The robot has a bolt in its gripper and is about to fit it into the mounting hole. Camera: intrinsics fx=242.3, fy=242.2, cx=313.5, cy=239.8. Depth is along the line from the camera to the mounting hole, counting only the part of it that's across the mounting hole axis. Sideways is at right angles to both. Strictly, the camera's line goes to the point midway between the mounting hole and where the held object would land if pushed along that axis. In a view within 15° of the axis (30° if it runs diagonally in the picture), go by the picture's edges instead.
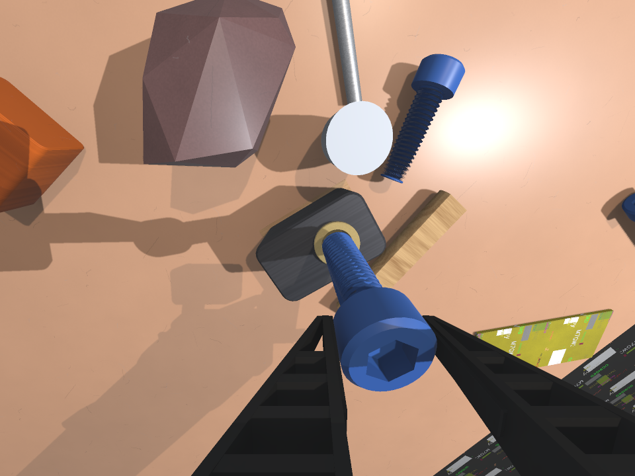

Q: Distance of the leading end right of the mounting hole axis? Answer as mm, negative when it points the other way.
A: 0

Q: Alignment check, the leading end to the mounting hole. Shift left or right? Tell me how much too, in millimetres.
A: 0 mm

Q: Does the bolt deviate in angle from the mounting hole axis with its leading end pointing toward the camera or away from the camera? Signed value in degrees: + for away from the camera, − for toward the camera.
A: -10

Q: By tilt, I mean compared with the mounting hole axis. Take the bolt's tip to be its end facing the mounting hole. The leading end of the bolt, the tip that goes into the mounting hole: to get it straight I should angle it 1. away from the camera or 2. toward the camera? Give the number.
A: 1

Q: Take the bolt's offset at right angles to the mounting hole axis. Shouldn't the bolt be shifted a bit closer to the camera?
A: No

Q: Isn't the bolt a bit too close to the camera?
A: Yes
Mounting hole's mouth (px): (337, 244)
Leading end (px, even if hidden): (337, 245)
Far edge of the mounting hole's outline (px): (343, 258)
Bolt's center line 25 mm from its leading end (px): (349, 271)
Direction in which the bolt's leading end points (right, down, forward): [-0.11, -0.40, 0.91]
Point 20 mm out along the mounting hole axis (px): (343, 256)
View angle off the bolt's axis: 28°
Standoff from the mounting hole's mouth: 8 mm
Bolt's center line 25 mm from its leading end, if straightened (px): (345, 263)
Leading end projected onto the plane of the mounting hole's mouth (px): (335, 241)
